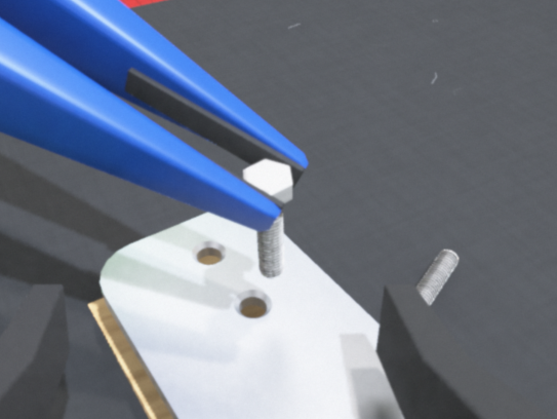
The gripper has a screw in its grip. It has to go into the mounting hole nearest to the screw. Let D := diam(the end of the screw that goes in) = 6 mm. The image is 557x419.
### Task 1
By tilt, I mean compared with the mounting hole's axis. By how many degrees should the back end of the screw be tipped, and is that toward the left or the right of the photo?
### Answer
3°, toward the right.
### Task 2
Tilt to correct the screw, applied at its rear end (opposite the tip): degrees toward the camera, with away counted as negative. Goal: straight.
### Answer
-6°
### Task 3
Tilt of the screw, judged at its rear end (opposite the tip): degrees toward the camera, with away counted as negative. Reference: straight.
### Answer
6°
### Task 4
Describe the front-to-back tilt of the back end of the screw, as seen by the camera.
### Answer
Leaning toward the camera
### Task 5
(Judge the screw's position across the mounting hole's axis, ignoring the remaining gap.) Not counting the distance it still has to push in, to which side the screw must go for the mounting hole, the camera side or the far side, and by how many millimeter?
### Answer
To the far side, 2 mm.
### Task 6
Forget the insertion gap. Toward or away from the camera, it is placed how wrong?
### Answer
Too much toward the camera
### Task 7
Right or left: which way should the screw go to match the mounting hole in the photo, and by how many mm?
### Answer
Left, 4 mm
